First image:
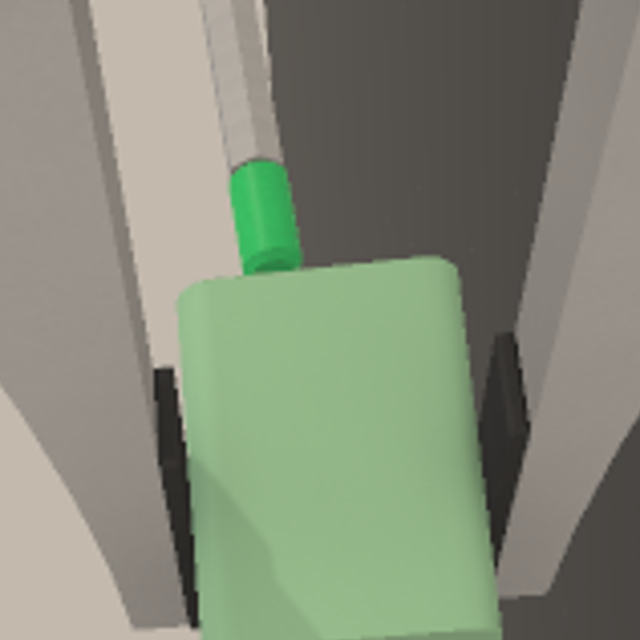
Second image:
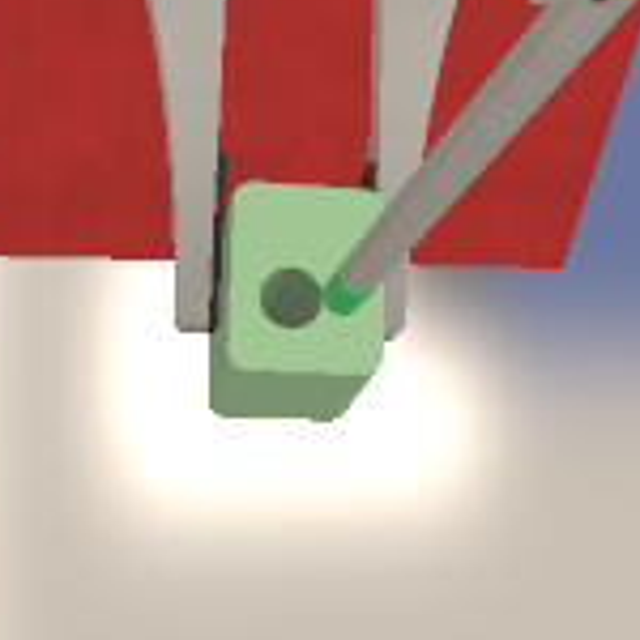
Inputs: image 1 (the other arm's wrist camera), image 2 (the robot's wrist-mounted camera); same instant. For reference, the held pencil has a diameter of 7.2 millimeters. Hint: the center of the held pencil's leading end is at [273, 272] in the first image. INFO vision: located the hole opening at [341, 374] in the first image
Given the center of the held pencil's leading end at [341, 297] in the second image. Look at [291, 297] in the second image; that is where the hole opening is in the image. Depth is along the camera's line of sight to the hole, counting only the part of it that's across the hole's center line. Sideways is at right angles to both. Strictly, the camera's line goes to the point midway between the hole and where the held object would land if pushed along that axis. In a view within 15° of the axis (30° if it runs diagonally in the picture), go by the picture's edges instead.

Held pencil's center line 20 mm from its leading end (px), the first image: [248, 128]
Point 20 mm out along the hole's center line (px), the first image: [326, 218]
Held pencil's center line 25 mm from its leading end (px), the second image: [378, 253]
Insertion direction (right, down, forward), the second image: [-0.25, 0.35, 0.90]
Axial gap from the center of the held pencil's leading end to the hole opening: 16.5 mm
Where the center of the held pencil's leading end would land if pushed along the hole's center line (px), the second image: [325, 323]
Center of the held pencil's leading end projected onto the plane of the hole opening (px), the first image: [285, 398]
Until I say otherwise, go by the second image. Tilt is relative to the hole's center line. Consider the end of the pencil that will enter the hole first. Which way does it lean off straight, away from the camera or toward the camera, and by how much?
Toward the camera, 1.8°
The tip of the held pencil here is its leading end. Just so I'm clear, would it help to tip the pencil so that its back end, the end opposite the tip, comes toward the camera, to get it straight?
Yes
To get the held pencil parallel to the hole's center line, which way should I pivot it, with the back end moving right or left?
Left
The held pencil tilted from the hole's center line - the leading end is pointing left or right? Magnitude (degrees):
Left, 3.7°
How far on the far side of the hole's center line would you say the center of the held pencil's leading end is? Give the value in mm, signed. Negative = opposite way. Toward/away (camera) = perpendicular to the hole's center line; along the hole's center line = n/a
-1.2
